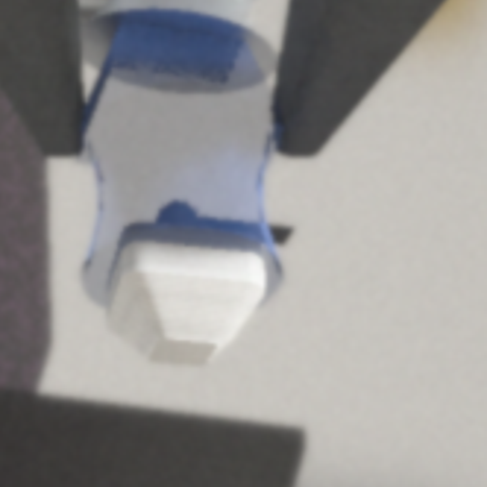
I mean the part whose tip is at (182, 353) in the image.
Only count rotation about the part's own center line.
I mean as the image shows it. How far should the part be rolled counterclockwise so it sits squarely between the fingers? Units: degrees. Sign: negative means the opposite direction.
10

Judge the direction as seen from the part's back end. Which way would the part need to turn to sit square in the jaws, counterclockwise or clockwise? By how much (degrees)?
10° clockwise

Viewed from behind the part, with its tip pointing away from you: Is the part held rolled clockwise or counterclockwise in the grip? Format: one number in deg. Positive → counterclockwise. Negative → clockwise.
10
